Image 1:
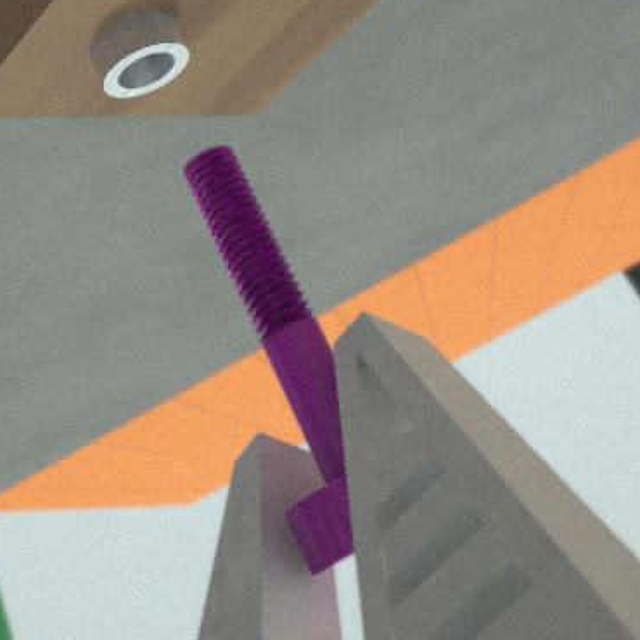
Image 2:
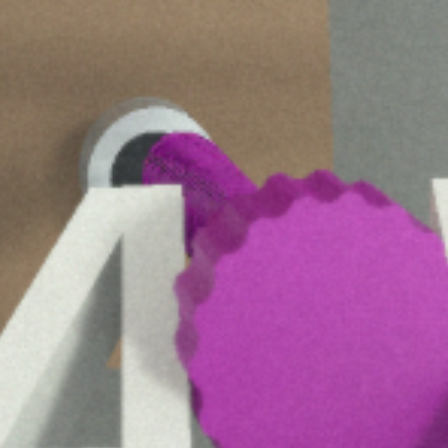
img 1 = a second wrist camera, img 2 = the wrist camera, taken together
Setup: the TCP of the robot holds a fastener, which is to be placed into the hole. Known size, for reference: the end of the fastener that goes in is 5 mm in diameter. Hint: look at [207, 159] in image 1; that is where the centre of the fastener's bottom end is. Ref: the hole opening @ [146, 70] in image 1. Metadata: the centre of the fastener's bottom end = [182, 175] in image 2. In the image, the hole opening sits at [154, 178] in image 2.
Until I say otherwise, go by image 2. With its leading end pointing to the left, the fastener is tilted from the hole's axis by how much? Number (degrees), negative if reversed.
0
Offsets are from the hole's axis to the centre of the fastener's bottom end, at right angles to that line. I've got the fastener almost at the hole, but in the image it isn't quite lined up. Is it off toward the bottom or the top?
top
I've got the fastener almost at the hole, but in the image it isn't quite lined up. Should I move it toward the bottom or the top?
bottom
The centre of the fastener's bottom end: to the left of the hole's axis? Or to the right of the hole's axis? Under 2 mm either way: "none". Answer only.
none
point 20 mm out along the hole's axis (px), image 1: [237, 269]
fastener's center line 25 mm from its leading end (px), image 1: [341, 442]
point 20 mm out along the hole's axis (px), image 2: [225, 266]
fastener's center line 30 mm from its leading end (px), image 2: [325, 339]
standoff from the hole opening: 9.7 mm
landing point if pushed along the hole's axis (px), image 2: [152, 140]
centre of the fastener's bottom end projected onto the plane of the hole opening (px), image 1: [165, 70]
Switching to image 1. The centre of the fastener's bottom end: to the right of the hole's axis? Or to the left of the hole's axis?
right
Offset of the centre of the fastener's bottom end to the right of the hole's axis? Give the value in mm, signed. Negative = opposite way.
1.6
